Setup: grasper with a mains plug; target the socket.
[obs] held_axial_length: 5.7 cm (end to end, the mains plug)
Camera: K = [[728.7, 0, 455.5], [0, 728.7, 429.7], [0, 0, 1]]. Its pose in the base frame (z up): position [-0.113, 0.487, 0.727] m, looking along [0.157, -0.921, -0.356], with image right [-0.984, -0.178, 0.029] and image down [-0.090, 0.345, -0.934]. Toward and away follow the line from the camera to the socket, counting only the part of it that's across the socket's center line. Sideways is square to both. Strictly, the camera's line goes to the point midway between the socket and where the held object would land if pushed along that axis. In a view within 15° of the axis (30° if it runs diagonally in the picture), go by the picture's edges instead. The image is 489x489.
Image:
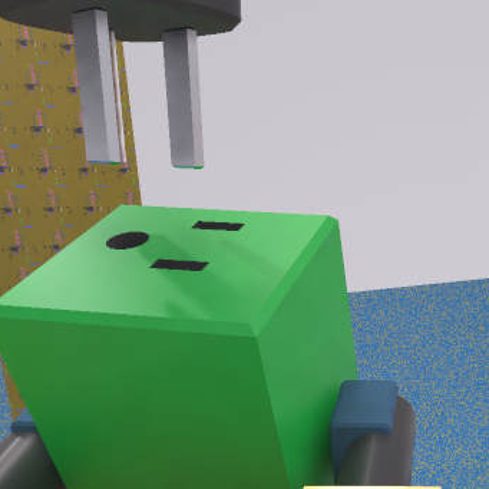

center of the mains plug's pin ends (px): (129, 165)
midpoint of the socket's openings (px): (165, 242)
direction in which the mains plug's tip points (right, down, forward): [-0.05, 0.95, 0.32]
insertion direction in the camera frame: [0.02, 0.77, 0.64]
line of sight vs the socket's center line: 67°
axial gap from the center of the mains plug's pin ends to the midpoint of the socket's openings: 7.6 mm
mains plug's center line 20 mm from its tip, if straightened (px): (82, 10)
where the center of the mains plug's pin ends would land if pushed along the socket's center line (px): (144, 215)

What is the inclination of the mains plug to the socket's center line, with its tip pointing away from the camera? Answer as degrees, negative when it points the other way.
-18

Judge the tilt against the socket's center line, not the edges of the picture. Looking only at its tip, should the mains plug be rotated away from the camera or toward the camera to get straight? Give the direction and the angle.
Away from the camera, 18°

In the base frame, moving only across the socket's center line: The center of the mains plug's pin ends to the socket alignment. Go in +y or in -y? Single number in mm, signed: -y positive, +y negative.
-8.0

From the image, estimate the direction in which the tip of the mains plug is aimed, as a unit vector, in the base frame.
[0.01, 0.04, -1.00]

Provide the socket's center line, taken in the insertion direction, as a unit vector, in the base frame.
[0.01, -0.32, -0.95]

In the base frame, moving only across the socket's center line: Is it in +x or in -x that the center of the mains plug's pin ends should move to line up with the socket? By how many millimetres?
-x, 8.0 mm

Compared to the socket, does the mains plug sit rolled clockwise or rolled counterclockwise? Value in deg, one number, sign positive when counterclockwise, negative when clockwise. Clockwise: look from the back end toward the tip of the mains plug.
-30

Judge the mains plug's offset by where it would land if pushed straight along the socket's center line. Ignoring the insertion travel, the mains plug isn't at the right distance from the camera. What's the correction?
Bring it closer to the camera.

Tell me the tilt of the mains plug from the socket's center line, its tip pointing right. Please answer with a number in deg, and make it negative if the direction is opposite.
-12

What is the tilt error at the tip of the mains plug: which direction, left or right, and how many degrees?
Left, 12°
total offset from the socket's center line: 11.7 mm
